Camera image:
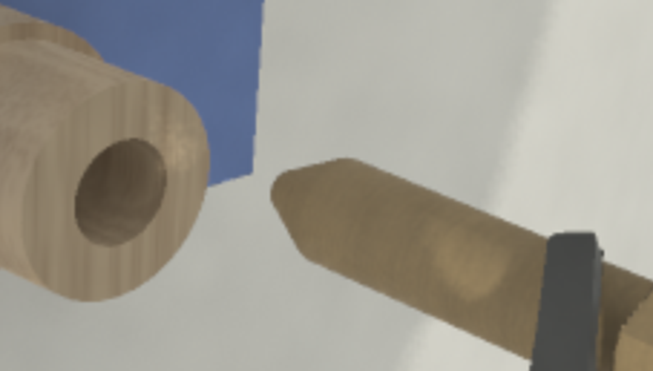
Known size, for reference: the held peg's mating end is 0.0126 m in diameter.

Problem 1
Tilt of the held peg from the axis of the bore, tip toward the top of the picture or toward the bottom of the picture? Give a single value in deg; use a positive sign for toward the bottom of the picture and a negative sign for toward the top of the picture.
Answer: -1

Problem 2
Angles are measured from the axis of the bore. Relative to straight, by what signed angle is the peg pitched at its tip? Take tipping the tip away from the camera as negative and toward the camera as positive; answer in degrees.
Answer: -4°

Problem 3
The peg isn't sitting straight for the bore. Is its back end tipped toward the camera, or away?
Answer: Toward

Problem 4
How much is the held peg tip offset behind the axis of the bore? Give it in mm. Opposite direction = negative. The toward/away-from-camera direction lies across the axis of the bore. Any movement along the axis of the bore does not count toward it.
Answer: +6.6

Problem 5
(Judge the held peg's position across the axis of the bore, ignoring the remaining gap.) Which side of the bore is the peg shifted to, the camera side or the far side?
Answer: The far side, 6.6 mm.

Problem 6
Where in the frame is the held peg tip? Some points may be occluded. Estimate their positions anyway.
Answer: [285, 189]

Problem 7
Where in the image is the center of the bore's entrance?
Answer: [122, 193]

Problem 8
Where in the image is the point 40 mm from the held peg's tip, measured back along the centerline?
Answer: [569, 312]

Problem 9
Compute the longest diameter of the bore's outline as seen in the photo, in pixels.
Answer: 115 px

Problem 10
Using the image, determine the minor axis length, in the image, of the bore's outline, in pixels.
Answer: 83 px

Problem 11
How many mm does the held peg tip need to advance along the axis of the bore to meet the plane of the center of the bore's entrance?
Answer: 14.8 mm

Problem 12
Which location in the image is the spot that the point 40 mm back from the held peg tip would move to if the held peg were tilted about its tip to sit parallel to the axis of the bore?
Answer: [583, 308]

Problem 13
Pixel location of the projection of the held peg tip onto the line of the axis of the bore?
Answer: [222, 235]

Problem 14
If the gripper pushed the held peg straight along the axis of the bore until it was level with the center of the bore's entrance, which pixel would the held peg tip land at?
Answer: [187, 150]
